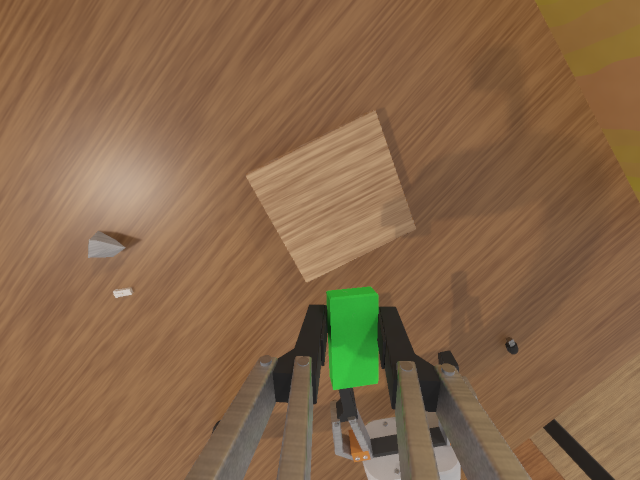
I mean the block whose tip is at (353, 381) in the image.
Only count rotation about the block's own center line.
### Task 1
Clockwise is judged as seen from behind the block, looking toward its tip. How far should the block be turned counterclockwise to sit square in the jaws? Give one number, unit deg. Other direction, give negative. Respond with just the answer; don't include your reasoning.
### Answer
-13.9
